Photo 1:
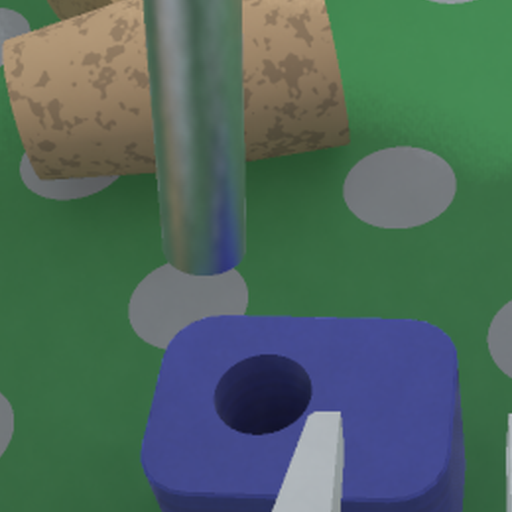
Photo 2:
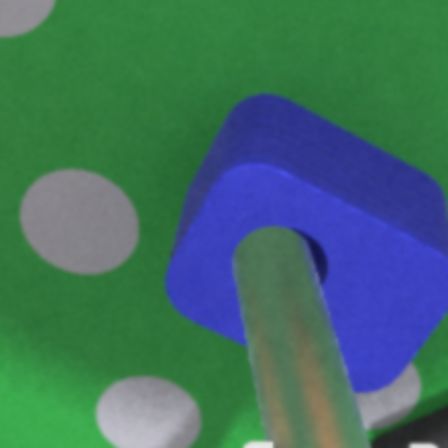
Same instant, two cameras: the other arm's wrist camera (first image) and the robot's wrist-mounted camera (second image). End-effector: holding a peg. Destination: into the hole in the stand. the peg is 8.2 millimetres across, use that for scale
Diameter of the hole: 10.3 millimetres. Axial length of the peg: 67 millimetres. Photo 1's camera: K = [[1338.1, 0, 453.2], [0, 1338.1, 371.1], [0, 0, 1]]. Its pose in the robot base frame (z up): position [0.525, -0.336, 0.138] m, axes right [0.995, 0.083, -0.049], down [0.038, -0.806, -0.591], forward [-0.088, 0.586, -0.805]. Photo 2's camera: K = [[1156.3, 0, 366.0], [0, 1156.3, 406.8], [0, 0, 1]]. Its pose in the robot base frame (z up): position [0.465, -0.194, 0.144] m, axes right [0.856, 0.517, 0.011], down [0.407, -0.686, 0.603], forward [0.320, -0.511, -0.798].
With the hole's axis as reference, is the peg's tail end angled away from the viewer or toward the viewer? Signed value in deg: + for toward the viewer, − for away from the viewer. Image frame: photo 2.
2
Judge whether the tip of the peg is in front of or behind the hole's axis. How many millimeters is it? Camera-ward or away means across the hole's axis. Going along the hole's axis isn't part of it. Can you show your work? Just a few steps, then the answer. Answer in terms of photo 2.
Photo 2: tip at x=271, y=260, hole at x=284, y=266
Photo 1: tip at x=204, y=249, hole at x=262, y=393
Let g be the gap along the axis, d the offset away from photo 2's camera, and s the offset to the right in photo 2
s ≈ -1.4 mm
In photo 2 it looks -0.5 mm out along the axis: 0.5 g + 0.86 d + 0.01 s = -0.5
In photo 1 it looks 15.4 mm out along the axis: 0.6 g - 0.8 d + 0.02 s = 15.4
Solving: g = 14.1 mm, d = -8.7 mm
Final answer: 8.7 mm in front
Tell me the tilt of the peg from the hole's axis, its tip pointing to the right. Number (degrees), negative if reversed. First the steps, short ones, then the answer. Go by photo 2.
Tip at x=271, y=260
30 mm back along its center line: x=315, y=436
If it were straight, that would be at x=251, y=443
The difference has a component of 62.5 px to the right
At about 12.19 px/mm, that's 62.5 / 12.19 = 5.1 mm
Its tail end leans asin(5.1 / 30) = 10° that way, so its tip points to the left
Final answer: -10
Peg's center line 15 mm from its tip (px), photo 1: x=198, y=130
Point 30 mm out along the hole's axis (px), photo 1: x=206, y=193
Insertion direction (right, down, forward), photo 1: [0.05, 0.59, 0.81]
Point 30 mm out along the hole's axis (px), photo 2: x=269, y=423
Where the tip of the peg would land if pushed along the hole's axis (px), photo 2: x=278, y=197
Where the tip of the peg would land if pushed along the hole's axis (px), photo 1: x=230, y=335
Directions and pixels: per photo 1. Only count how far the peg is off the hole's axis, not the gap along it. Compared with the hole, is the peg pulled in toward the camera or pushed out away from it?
Pushed out
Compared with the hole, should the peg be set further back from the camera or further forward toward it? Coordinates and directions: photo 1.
Further forward
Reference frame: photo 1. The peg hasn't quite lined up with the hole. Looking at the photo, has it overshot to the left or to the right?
It has overshot to the left.
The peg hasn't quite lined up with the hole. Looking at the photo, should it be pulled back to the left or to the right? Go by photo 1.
It should be pulled back to the right.
